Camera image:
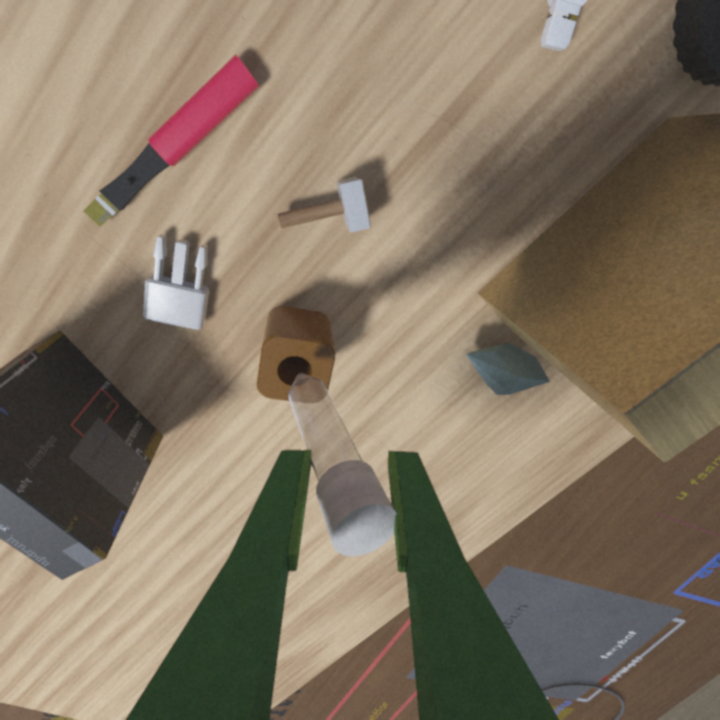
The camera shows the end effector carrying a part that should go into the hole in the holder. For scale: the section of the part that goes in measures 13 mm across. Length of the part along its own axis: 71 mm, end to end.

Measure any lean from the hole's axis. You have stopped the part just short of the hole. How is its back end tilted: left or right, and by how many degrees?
Right, 12°
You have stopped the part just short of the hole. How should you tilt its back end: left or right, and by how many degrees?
Left, 12°
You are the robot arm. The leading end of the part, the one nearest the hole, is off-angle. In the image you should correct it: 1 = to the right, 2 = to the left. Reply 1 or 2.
1
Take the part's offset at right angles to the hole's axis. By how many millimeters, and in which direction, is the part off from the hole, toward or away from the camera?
3.1 mm toward the camera
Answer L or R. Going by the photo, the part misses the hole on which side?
R
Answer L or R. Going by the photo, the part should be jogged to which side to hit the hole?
L
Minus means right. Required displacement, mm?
2.3 mm
